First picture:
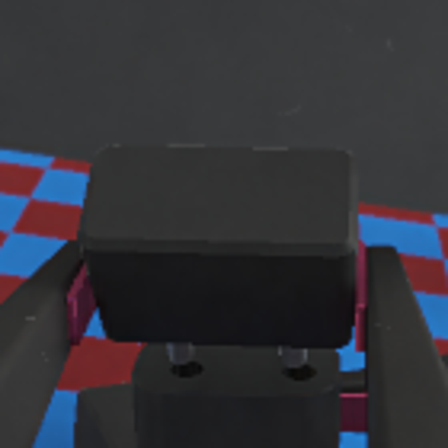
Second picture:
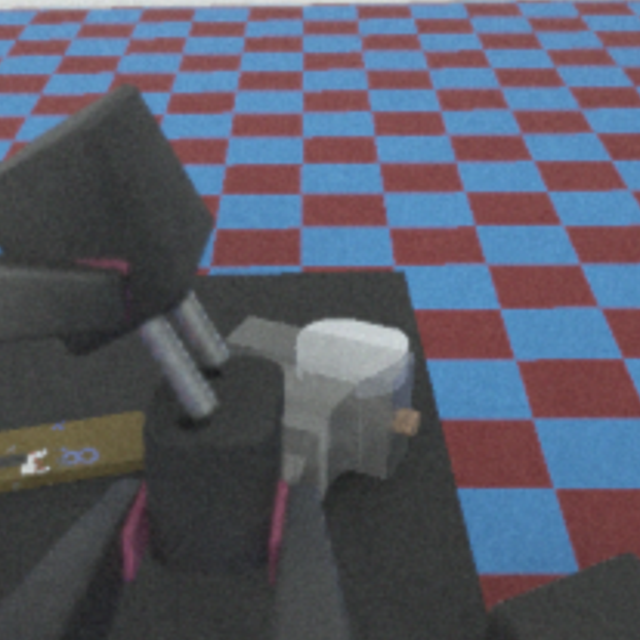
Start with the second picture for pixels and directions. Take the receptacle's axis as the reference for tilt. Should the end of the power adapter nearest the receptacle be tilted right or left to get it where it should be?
left
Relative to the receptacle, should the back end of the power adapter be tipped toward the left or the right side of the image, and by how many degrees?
Toward the right side, 29 degrees
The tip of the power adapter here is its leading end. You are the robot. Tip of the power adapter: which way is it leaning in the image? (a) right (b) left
a
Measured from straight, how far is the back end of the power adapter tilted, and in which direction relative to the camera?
3°, away from the camera
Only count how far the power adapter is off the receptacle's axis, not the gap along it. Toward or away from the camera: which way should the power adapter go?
Toward the camera
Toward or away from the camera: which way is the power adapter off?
Away from the camera
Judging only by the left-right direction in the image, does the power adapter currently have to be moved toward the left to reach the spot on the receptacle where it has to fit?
Yes
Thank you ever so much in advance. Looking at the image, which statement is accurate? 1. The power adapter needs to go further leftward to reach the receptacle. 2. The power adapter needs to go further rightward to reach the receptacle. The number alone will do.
1
